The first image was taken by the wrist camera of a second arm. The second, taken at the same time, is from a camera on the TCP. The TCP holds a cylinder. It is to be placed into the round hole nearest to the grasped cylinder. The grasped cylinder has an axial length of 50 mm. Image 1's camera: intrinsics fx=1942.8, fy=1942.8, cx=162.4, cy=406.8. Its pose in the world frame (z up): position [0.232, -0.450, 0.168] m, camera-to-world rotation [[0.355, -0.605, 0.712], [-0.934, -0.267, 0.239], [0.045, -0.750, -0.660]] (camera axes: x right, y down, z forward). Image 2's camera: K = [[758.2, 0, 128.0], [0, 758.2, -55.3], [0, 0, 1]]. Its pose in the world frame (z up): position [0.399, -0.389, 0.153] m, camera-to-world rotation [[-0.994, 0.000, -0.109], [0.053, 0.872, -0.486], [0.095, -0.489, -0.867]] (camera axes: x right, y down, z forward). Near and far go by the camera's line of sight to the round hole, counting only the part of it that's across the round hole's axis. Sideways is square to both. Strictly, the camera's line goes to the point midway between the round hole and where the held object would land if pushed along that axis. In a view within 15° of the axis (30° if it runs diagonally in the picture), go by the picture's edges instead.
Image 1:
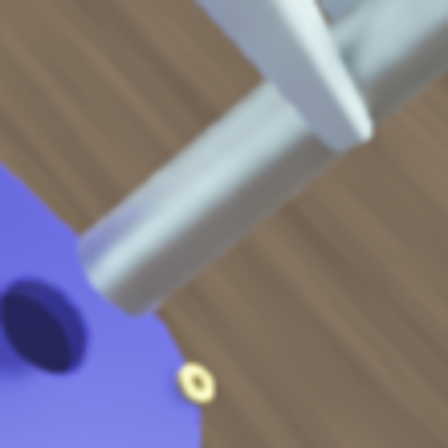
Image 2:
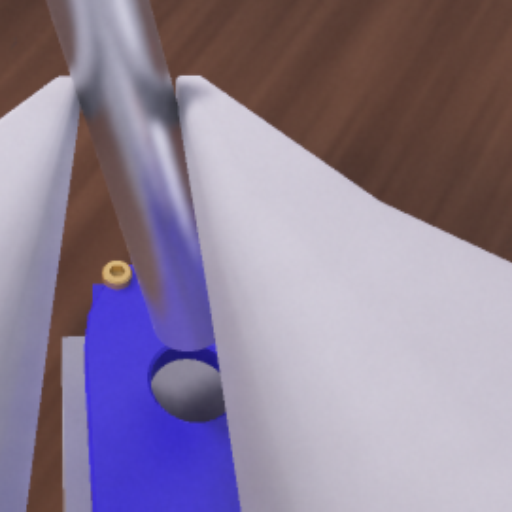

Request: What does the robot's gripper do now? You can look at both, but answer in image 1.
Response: Tilt the cylinder's rear end 17 deg to the near side, pivoting on its leading end. Move the cylinder 0.5 mm toward the top of the picture and 0.9 mm to the near side. Then guide it straight in.
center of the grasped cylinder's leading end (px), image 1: (113, 276)
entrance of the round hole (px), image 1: (45, 325)
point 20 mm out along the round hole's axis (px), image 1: (160, 232)
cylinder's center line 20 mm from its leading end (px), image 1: (256, 157)
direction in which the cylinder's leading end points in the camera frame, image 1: [-0.71, 0.56, 0.43]
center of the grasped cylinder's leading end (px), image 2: (192, 315)
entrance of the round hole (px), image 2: (193, 379)
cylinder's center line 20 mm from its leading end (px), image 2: (155, 192)
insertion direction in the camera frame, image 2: [-0.04, 0.92, 0.39]
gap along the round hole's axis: 10.9 mm
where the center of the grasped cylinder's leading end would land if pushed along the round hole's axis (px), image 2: (186, 375)
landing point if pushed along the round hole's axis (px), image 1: (53, 325)

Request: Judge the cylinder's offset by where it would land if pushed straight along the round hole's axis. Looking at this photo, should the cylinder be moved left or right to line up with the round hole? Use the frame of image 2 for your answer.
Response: It should be moved right.
